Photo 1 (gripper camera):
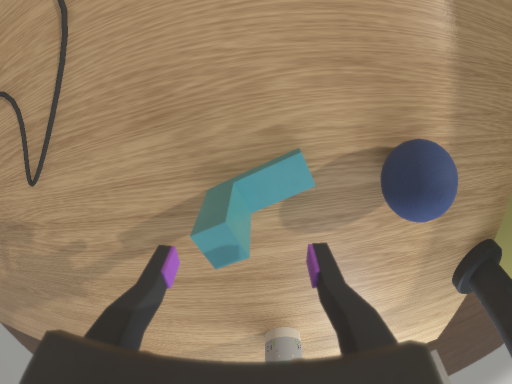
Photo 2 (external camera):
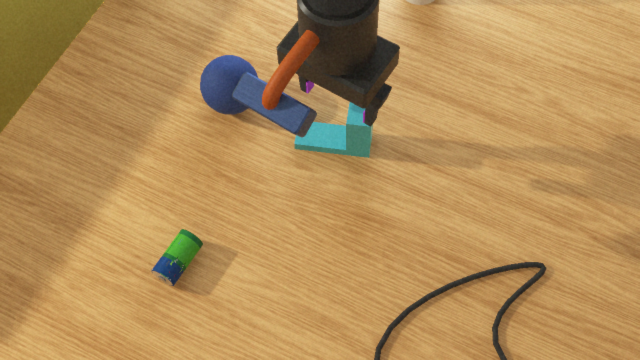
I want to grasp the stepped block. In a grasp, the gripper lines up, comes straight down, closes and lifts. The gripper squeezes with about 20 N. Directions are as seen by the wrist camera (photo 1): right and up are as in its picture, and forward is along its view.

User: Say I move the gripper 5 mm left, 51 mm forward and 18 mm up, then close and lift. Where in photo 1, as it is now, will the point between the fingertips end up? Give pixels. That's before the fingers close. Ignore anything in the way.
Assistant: [238, 208]

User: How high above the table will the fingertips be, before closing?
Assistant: 34 mm

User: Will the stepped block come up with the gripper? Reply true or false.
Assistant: true

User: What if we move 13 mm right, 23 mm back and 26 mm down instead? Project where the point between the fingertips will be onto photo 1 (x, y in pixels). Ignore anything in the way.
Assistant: [270, 330]

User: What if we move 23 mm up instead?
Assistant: [240, 205]
